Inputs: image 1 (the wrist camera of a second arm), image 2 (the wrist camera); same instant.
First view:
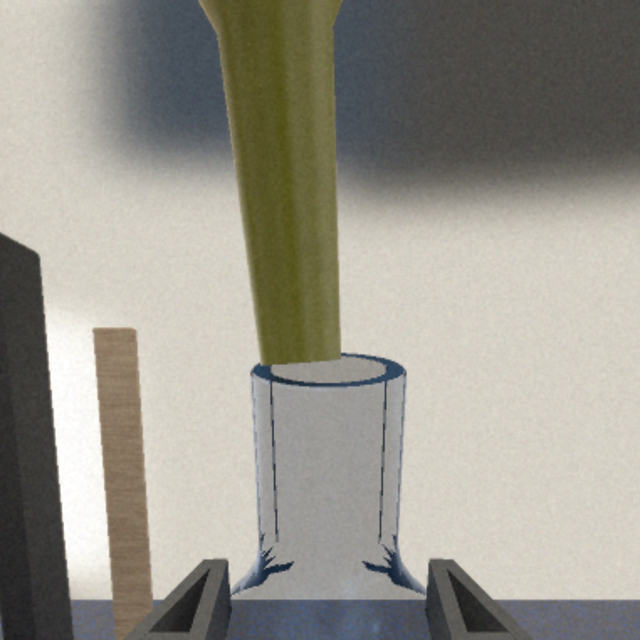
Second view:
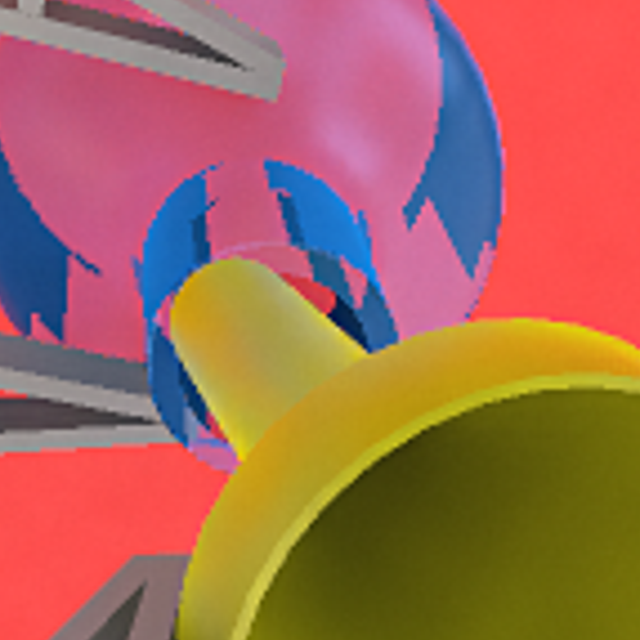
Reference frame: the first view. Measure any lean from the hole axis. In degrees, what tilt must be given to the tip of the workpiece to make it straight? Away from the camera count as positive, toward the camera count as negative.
+11°
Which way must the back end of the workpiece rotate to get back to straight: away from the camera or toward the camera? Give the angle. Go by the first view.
Toward the camera, 11°
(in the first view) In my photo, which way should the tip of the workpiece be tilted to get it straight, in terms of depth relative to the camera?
Away from the camera
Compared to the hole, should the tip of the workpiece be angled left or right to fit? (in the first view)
Left.
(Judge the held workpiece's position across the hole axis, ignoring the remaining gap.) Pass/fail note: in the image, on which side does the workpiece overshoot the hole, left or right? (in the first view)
Left
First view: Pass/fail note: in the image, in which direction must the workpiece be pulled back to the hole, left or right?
Right
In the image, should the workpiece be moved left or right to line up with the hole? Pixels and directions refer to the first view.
Right
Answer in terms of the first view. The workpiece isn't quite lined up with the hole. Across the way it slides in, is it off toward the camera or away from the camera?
toward
